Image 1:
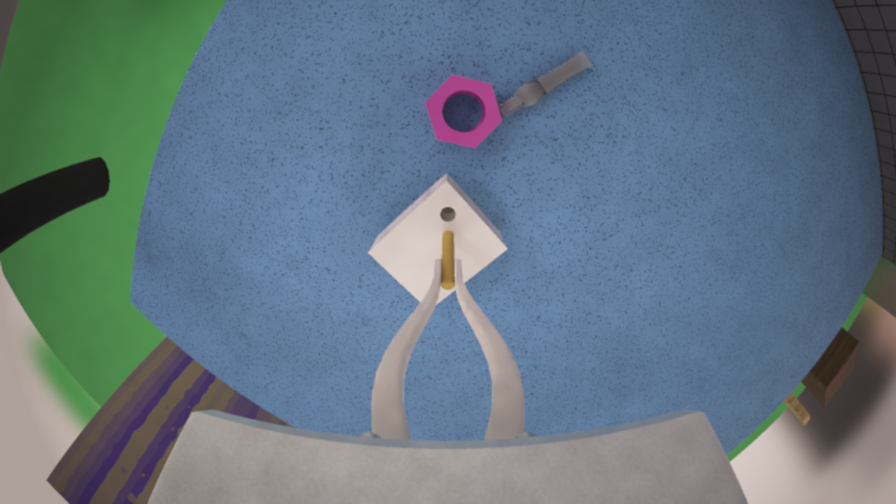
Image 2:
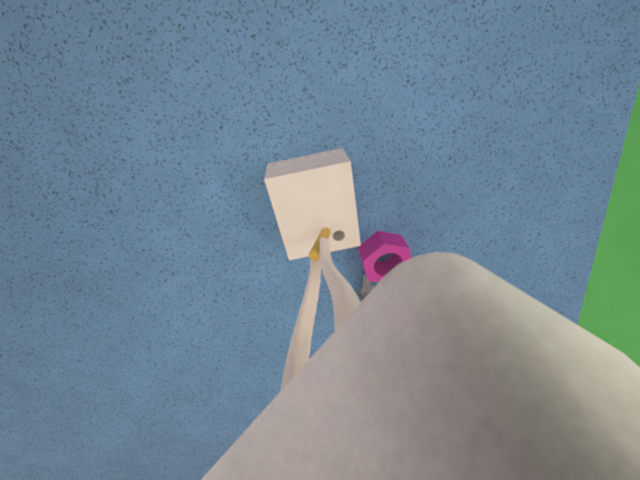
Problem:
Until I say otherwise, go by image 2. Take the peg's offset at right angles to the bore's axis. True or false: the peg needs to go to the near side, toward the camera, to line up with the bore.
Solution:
False
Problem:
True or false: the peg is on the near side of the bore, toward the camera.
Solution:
True
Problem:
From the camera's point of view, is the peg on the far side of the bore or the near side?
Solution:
The near side
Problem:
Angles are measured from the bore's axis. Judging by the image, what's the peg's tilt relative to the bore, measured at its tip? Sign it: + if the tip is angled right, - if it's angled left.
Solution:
13°
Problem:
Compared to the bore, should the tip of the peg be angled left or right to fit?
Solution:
Left.
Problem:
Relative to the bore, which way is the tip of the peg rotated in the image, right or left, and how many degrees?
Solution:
Right, 13 degrees
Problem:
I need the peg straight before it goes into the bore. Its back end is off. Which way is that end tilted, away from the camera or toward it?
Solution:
Toward the camera.
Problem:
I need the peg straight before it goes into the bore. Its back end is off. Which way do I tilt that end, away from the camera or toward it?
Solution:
Away from the camera.
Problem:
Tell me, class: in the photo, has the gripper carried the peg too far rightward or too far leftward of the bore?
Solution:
It has carried it too far leftward.
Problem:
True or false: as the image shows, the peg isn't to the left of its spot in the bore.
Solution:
False
